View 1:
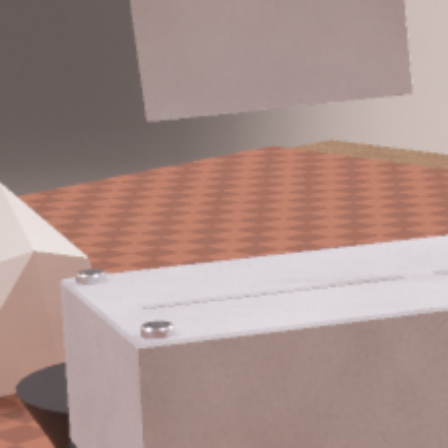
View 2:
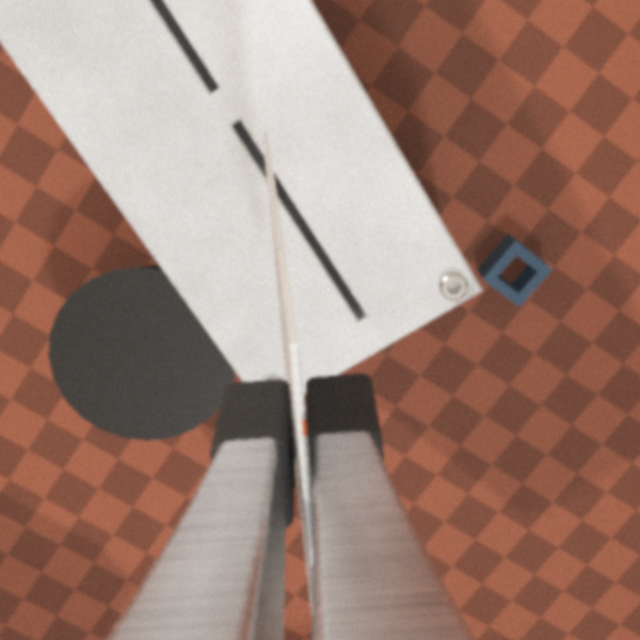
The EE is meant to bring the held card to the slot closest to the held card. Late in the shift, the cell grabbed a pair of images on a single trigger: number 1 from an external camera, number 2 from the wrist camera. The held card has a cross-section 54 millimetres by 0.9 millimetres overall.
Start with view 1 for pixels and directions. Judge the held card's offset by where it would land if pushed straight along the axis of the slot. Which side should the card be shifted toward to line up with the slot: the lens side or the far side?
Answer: the lens side

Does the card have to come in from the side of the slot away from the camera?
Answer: Yes

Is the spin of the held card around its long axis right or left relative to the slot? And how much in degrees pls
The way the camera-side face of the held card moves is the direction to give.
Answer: 28° left

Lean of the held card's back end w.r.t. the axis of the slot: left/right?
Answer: Left

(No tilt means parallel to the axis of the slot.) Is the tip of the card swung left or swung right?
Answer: It's swung right.

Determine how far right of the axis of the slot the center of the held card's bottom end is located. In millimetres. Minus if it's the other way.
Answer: +1.9

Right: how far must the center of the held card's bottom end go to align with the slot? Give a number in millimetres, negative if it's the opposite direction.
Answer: -1.9

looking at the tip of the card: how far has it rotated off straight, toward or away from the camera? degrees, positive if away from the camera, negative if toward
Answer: +2°

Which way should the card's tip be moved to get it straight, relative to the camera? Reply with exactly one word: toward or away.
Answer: toward
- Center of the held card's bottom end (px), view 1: (278, 108)
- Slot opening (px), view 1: (274, 291)
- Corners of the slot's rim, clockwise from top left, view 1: (143, 306), (397, 276), (401, 278), (146, 308)
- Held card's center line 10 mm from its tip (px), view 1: (272, 57)
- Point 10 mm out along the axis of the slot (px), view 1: (272, 243)
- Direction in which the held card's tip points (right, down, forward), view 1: [0.14, 0.92, 0.37]
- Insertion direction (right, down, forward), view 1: [0.05, 0.94, 0.35]
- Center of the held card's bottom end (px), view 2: (277, 269)
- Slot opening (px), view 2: (302, 225)
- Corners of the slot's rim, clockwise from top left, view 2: (232, 126), (240, 121), (367, 317), (359, 322)
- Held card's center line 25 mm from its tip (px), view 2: (284, 325)
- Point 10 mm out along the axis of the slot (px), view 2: (303, 237)
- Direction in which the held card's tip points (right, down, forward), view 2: [-0.07, -0.40, 0.91]
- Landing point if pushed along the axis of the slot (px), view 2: (278, 222)
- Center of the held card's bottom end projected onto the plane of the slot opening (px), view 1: (283, 285)
